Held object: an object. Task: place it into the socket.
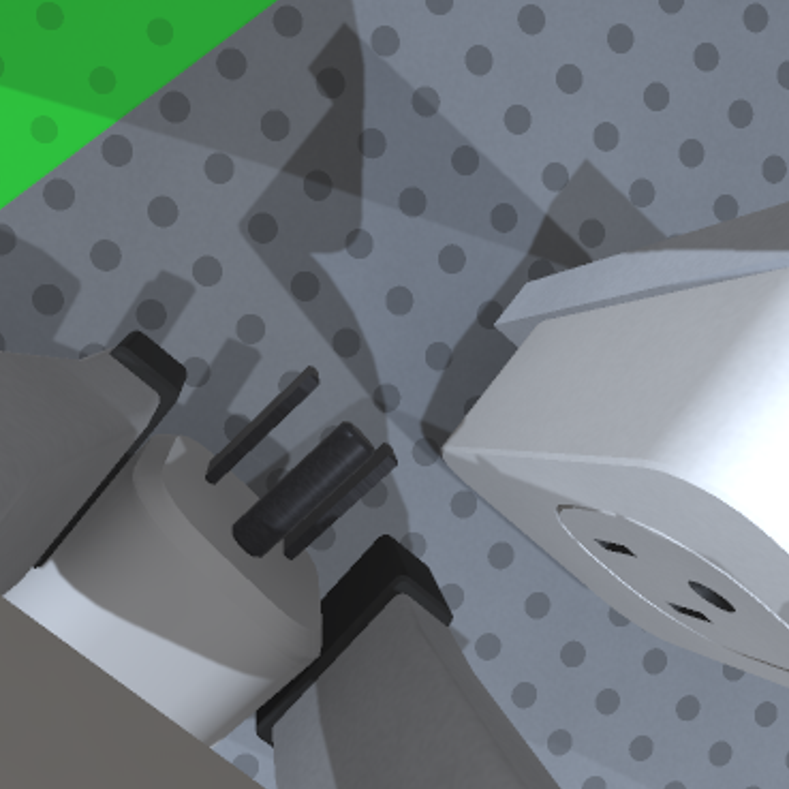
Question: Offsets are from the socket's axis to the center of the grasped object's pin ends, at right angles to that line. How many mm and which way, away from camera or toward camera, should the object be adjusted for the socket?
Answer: 11.6 mm away from the camera.
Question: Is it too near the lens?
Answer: Yes
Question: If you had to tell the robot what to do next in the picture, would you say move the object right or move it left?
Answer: I'd say move it right.
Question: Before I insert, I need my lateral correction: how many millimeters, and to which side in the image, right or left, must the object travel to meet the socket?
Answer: 38.3 mm, right
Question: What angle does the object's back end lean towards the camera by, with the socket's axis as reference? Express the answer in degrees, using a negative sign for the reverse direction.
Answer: -14
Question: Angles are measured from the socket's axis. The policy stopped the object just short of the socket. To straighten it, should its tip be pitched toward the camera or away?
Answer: Its tip should be pitched away from the camera.
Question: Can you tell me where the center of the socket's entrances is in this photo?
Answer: (678, 587)
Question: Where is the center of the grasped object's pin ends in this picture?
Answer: (357, 422)
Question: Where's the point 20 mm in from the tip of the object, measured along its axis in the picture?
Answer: (228, 543)
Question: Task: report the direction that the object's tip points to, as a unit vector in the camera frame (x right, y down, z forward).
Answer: [0.71, -0.66, -0.24]
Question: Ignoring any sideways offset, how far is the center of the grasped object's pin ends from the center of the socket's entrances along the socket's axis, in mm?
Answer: 8.3 mm
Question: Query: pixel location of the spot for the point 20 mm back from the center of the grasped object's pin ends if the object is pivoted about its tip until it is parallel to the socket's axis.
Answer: (244, 567)
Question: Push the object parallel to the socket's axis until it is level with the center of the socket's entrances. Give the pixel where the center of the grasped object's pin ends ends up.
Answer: (404, 362)
